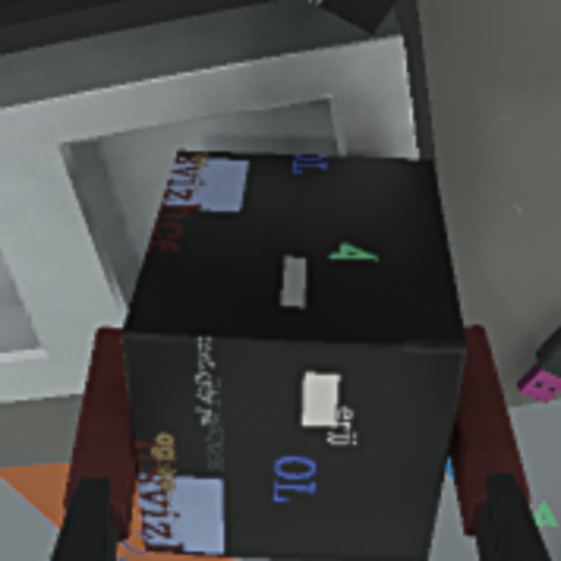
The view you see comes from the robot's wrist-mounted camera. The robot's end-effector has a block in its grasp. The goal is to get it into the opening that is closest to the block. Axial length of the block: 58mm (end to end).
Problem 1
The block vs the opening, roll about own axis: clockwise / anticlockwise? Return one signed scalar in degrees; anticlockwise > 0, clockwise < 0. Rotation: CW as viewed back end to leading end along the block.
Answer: -11
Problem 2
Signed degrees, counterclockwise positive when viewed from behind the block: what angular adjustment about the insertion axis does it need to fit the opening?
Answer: +11
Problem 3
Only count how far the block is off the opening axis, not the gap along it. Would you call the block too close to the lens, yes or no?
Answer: No
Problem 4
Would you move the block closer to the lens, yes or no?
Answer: Yes
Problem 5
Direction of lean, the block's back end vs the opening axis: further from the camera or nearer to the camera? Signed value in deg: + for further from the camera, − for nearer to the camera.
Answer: -5
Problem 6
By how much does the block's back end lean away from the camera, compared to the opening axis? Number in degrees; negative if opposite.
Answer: -5
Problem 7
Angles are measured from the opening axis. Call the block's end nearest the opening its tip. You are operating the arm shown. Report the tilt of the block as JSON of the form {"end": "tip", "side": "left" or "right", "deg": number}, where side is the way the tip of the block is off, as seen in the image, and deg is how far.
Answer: {"end": "tip", "side": "right", "deg": 5}
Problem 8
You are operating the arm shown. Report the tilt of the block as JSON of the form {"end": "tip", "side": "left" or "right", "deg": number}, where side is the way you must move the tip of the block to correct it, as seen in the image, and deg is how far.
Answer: {"end": "tip", "side": "left", "deg": 5}
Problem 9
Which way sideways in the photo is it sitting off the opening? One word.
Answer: right
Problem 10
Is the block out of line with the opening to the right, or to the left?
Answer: right
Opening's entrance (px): (224, 232)
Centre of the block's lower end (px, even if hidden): (301, 260)
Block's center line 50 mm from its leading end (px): (291, 431)
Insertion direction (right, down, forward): [-0.01, -0.54, 0.84]
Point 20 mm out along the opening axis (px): (222, 295)
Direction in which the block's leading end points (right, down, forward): [0.07, -0.47, 0.88]
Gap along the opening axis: 7.0 mm
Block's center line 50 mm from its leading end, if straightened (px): (317, 450)
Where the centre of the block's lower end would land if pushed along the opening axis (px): (300, 238)
